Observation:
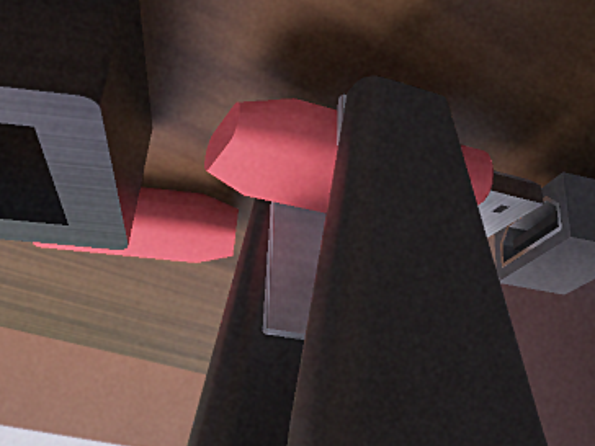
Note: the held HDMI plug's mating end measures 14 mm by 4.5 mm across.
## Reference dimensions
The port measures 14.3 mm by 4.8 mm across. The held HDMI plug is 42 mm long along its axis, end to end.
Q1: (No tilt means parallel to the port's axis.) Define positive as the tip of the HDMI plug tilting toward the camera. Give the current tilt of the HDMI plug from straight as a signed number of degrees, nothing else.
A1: -6
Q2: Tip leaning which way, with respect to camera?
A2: Away from the camera.
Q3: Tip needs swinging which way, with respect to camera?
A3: Toward the camera.
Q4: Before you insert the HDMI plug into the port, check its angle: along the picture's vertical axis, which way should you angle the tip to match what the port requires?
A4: Up
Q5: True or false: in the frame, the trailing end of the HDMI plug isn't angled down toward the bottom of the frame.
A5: True
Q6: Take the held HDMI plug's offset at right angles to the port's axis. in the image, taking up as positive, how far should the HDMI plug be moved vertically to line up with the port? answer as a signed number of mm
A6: -2.4 mm
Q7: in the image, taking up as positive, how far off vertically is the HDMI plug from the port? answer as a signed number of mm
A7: +2.4 mm
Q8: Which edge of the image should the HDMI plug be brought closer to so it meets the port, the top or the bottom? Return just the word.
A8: bottom
